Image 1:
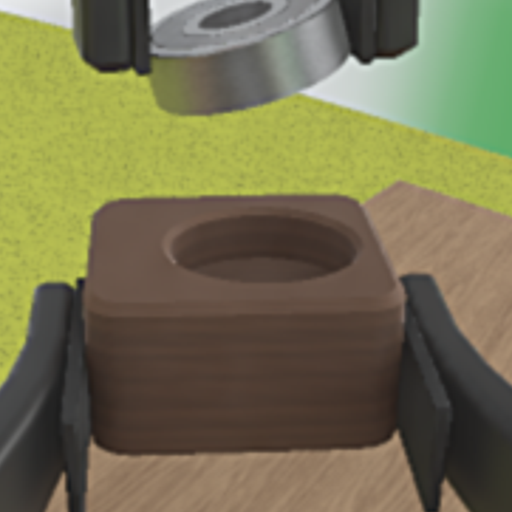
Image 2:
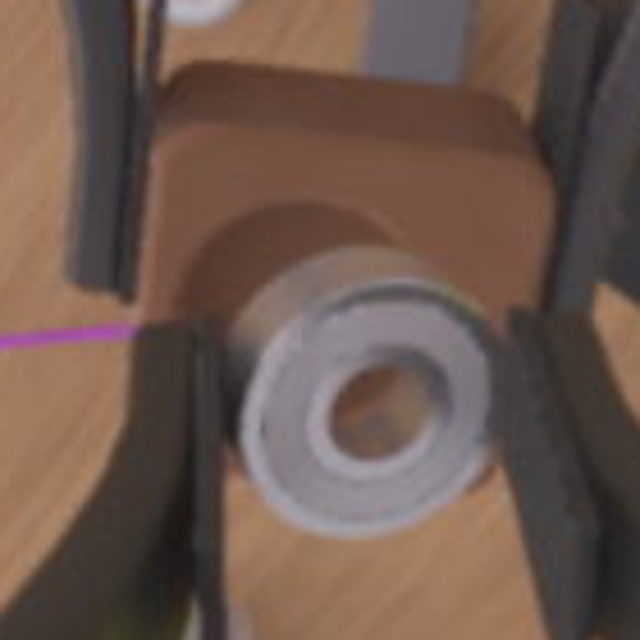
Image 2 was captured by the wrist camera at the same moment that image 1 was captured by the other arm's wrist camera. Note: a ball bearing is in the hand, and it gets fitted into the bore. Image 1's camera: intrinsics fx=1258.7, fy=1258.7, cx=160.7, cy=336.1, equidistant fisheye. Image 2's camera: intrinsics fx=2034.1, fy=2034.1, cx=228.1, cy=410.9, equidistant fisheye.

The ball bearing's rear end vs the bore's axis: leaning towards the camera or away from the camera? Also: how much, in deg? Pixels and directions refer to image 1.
5 deg towards
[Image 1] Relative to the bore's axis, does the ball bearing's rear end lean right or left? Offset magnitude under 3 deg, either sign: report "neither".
Left
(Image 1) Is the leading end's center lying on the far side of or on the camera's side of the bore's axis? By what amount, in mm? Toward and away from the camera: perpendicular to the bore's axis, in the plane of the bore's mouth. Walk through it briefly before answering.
Image 1: leading end at (251, 72), bore at (262, 242)
Image 2: leading end at (349, 375), bore at (302, 319)
Let g be the gap along the axis, d the offset away from image 1's camera, and s the offset to the right in image 1
s ≈ -1.6 mm
In image 1 it looks 22.0 mm out along the axis: 0.93 g + 0.38 d = 22.0
In image 2 it looks 5.7 mm out along the axis: 0.44 g + 0.86 d - 0.27 s = 5.7
Solving: g = 26.7 mm, d = -7.6 mm
So: 7.6 mm to the camera's side
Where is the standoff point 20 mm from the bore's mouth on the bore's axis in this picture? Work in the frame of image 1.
(263, 107)
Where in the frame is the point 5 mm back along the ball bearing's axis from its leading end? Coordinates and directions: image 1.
(241, 37)
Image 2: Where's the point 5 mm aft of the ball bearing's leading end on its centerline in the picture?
(367, 399)
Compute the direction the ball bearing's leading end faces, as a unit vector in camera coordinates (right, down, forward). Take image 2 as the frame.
[-0.28, -0.44, 0.85]
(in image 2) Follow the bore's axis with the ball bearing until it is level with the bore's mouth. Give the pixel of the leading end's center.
(333, 257)
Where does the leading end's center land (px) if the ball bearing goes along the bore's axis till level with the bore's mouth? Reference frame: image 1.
(251, 263)
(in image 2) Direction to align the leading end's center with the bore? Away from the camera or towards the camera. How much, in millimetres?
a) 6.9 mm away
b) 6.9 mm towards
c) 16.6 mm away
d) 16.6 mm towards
a
